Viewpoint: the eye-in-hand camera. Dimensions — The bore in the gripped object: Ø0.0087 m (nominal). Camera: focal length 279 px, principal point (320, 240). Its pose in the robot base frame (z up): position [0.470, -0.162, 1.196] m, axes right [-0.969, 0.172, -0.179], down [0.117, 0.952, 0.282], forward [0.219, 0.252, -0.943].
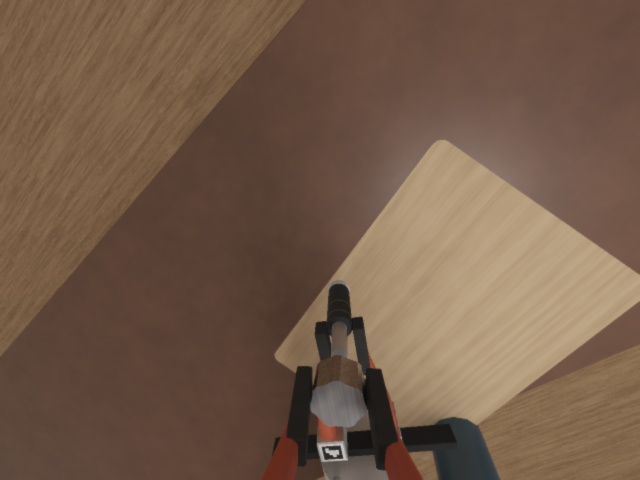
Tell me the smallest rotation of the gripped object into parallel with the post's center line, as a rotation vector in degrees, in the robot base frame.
[-1, -3, 0]
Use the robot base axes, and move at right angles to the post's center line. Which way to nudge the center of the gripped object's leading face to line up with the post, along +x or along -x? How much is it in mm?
-x, 0.1 mm
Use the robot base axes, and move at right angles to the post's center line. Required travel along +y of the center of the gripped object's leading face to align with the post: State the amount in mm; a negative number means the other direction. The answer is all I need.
-0.1
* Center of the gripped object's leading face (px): (339, 376)
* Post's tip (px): (339, 356)
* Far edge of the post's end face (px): (339, 364)
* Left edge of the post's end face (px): (330, 356)
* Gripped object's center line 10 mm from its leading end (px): (338, 394)
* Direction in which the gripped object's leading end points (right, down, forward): [0.11, -0.26, 0.96]
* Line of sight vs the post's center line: 39 deg
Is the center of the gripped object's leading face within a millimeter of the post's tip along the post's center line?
No
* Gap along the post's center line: 12.5 mm
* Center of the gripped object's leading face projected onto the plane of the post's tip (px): (339, 356)
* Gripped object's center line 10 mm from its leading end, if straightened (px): (339, 395)
